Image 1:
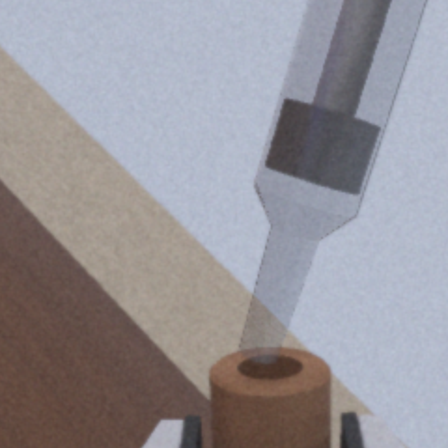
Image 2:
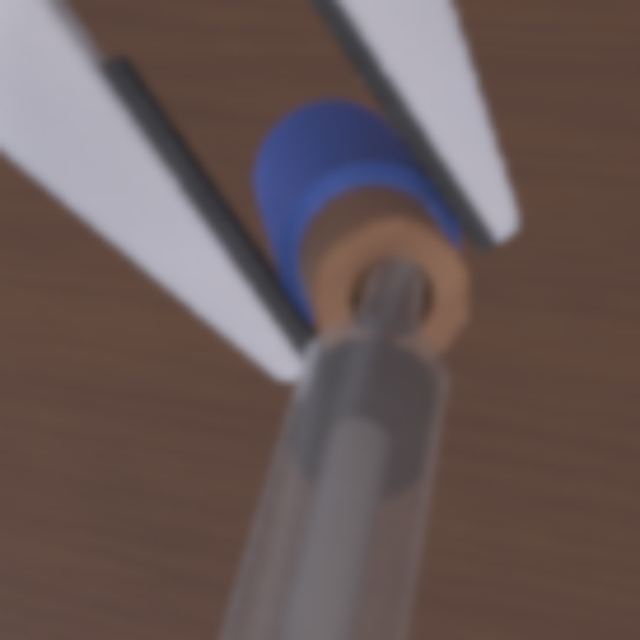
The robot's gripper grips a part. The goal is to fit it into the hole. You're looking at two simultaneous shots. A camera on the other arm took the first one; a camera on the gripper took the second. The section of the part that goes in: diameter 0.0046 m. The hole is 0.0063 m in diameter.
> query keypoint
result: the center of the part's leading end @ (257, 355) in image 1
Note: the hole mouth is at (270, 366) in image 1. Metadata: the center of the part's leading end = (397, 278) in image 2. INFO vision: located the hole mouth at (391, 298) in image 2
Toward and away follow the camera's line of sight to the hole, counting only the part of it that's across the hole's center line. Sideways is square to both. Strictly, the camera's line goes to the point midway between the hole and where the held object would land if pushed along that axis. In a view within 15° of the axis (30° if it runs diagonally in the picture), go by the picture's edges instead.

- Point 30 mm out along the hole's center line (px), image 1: (264, 32)
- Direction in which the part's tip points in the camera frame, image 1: [-0.29, 0.94, 0.20]
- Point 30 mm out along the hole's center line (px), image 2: (459, 433)
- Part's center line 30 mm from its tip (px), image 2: (343, 510)
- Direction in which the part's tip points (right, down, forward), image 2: [0.19, -0.57, 0.80]
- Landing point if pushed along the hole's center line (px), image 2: (393, 272)
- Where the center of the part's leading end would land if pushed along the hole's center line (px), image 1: (257, 373)
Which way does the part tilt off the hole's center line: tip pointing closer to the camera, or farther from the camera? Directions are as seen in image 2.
Closer
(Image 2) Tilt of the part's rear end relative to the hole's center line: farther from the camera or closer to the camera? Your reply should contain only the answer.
Farther
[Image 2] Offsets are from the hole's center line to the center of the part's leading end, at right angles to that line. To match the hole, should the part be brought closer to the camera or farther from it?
Farther
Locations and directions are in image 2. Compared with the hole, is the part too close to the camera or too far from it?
Too close
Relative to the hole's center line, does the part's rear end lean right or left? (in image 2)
Left
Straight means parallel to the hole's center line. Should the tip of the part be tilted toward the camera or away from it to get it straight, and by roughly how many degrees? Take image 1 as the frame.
Away from the camera, 3°
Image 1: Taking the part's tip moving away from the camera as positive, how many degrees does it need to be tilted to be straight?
3°
